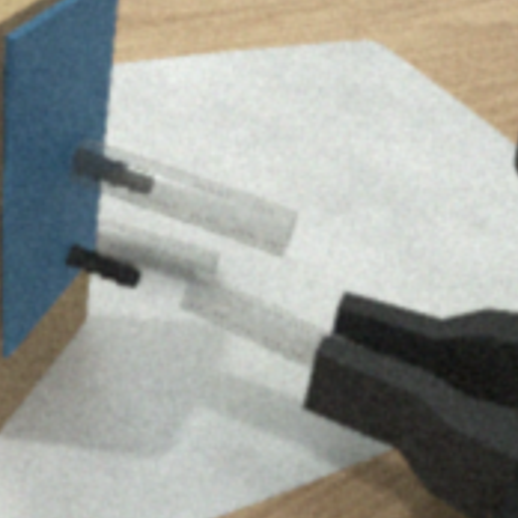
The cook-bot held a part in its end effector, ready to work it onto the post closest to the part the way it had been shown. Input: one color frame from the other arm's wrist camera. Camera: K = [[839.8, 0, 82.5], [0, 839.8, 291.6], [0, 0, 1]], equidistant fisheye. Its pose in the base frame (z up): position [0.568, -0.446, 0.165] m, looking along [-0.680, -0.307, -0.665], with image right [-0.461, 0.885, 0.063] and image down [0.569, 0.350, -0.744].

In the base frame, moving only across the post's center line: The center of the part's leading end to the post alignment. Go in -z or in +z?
+z
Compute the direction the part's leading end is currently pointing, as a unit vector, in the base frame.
[0.08, -0.98, 0.16]
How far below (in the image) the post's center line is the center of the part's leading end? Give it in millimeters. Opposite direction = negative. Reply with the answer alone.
-2.4
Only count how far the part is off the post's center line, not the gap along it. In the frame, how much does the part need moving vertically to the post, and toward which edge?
2.4 mm, toward the bottom edge
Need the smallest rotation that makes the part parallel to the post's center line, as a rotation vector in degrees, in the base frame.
[9, 0, -4]
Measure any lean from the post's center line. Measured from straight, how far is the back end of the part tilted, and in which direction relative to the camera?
10°, away from the camera
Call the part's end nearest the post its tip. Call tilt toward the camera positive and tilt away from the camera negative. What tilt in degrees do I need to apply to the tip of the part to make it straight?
-10°
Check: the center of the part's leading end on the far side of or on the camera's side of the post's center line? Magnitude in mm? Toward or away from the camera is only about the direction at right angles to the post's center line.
Hard to tell from this view: probably between 1.0 mm to the far side and 13.0 mm to the far side. A closer look or another angle would help.
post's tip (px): (137, 279)
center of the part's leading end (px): (188, 288)
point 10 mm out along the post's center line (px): (176, 294)
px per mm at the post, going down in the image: 4.3
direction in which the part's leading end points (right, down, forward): [-0.90, -0.42, 0.14]
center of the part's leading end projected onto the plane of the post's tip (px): (150, 273)
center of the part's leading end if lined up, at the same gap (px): (177, 295)
